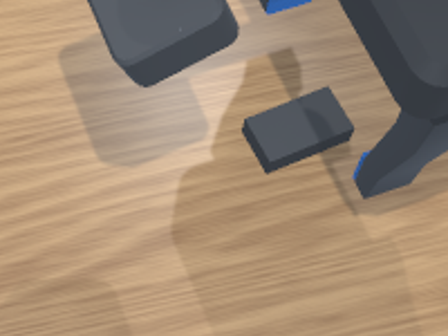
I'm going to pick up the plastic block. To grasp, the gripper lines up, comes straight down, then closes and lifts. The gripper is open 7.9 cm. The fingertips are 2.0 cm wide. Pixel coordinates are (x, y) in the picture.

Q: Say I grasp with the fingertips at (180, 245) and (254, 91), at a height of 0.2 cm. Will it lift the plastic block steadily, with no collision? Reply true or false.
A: false
